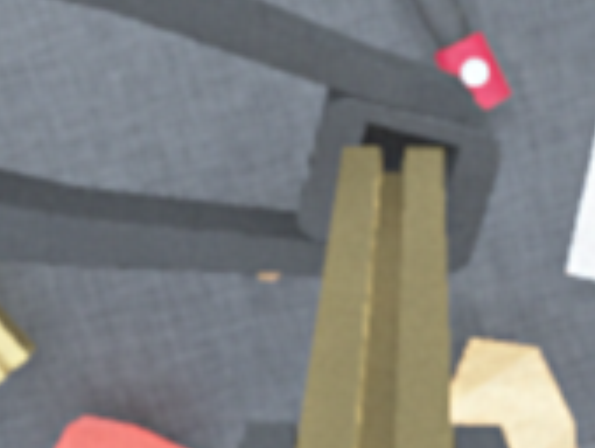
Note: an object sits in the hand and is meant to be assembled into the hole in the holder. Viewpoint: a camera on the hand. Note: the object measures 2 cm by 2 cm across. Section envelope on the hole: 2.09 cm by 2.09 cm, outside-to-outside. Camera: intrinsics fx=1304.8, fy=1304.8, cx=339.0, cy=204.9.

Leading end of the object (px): (392, 193)
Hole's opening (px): (400, 179)
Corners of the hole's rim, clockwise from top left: (366, 121), (461, 146), (434, 236), (341, 212)
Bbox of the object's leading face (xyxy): [343, 147, 442, 238]
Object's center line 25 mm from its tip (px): (389, 244)
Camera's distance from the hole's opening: 28.0 cm
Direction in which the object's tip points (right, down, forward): [0.06, -0.40, 0.92]
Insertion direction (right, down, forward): [0.03, -0.30, 0.95]

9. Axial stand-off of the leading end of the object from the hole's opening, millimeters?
Unclear from this far: probably 1 to 30 mm. A closer look would settle it.
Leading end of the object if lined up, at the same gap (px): (402, 195)
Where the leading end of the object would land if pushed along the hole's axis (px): (391, 177)
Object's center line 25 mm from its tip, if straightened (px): (394, 232)

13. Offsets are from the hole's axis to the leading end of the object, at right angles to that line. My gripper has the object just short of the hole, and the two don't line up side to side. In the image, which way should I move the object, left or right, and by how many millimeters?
Right, 1.9 mm

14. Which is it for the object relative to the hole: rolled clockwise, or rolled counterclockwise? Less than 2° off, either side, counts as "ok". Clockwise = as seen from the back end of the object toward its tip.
Counterclockwise

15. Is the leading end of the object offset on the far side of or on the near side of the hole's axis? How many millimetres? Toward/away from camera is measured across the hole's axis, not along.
0.6 mm to the near side

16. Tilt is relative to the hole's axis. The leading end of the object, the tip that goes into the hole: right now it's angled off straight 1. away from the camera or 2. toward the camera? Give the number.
2

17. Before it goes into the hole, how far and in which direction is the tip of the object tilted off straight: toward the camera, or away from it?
6° toward the camera

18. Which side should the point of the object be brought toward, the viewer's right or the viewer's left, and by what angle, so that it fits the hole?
The viewer's left, 2°

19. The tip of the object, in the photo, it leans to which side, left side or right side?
right
